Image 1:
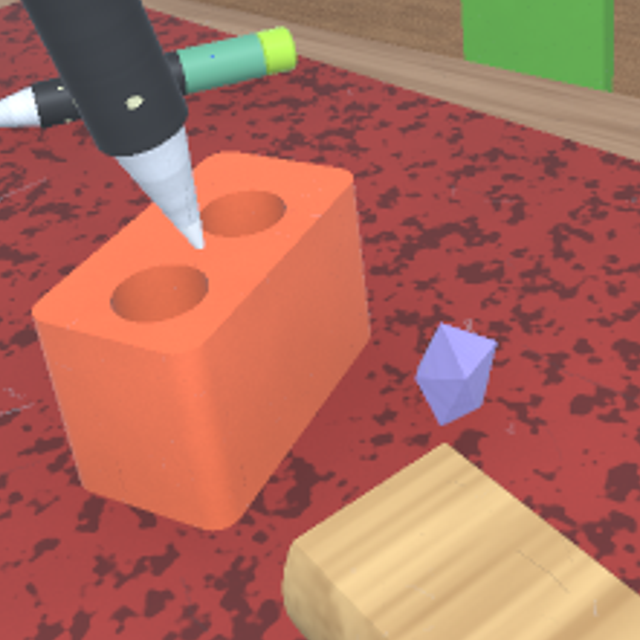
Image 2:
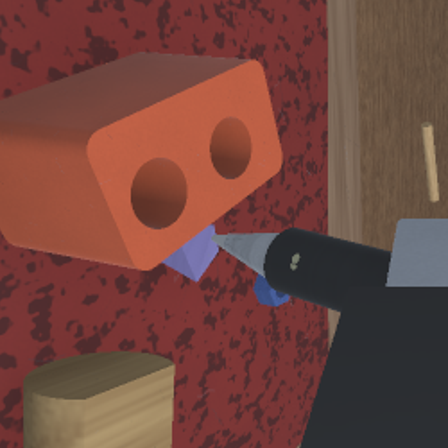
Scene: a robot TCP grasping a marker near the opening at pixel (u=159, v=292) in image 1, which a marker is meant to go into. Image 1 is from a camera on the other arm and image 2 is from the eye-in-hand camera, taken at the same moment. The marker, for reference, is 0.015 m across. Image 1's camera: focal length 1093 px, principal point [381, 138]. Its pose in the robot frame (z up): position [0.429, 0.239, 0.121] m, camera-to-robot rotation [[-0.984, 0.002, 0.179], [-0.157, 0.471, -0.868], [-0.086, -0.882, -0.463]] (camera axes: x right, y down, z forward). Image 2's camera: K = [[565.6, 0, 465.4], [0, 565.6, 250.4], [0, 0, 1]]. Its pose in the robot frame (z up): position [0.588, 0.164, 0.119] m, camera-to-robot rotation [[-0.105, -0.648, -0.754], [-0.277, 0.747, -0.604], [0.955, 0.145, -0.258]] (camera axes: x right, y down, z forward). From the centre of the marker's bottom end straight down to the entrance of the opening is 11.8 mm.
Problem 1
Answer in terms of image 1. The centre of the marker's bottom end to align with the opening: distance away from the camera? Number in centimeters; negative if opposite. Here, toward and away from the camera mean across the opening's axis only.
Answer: 0.70

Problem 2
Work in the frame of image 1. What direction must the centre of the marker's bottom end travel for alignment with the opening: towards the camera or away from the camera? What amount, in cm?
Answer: 0.70 cm away

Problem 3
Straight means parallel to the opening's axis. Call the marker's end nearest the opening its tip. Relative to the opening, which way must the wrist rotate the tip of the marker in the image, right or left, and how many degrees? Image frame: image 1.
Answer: Left, 11 degrees

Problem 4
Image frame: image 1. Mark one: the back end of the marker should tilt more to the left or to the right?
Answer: right

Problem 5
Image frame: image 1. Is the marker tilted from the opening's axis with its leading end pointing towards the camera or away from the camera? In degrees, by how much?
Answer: 7 degrees away

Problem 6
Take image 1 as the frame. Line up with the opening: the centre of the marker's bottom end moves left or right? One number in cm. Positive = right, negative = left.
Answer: -0.82

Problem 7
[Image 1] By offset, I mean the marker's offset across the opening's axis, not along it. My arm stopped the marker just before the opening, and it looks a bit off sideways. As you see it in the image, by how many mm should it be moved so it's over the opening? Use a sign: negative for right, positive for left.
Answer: +8.2 mm

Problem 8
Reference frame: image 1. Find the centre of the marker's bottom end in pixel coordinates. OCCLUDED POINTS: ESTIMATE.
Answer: [200, 246]

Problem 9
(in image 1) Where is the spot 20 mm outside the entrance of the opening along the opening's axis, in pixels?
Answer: [138, 194]

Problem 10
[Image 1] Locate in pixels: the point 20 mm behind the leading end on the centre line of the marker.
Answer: [156, 155]

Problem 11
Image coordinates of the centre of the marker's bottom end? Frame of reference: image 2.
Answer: [213, 237]

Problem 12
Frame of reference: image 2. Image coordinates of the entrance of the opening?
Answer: [160, 193]

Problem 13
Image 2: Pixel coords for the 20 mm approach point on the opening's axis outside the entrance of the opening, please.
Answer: [230, 203]

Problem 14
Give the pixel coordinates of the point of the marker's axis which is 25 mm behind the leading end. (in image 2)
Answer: [286, 259]

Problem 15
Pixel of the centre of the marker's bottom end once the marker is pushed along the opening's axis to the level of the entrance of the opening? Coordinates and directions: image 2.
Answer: [174, 231]

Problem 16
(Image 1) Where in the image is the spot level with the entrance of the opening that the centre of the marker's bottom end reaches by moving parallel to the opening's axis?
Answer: [211, 303]
